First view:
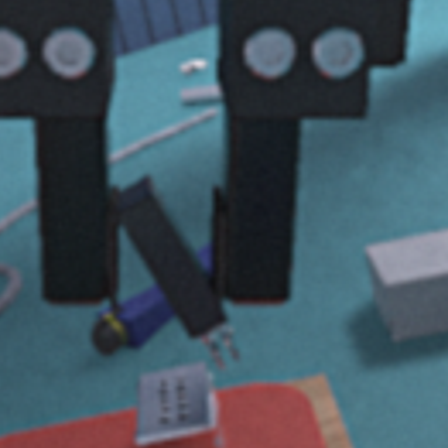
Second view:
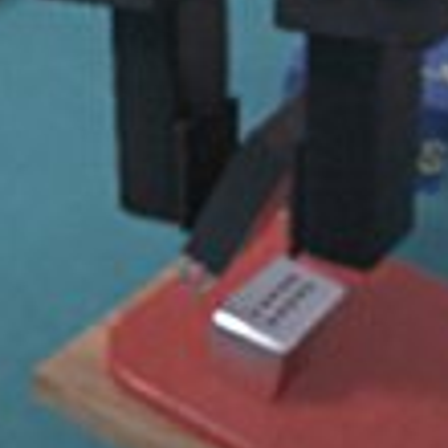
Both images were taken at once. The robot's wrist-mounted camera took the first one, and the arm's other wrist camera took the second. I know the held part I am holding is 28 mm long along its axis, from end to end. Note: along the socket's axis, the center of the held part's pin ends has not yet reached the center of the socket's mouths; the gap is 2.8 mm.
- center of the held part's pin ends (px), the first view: [226, 349]
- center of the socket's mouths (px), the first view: [173, 398]
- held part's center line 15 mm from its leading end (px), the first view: [176, 266]
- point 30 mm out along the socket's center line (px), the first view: [121, 204]
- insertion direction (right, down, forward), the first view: [0.24, 0.92, 0.32]
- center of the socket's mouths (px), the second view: [282, 298]
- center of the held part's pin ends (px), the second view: [206, 273]
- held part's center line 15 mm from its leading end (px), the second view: [252, 195]
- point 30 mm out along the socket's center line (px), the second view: [334, 100]
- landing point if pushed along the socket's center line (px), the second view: [202, 289]
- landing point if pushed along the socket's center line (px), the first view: [230, 365]

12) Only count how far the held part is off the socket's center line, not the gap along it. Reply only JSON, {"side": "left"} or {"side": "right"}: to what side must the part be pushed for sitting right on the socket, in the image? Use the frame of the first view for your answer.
{"side": "left"}

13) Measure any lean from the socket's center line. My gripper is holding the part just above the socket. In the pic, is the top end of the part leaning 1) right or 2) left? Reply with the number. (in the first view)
2

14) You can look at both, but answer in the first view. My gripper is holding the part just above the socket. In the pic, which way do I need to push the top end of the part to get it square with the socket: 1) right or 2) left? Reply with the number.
1

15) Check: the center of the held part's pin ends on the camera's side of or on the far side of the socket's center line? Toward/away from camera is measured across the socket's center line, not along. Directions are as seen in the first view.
far side

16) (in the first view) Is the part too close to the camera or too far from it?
Too far

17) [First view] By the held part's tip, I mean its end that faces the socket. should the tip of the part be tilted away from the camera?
yes

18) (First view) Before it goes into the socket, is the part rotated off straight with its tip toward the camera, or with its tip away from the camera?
It's rotated with its tip toward the camera.

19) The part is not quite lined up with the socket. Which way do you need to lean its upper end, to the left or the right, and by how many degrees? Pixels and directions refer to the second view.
To the left, 14°

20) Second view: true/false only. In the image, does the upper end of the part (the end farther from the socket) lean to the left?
false
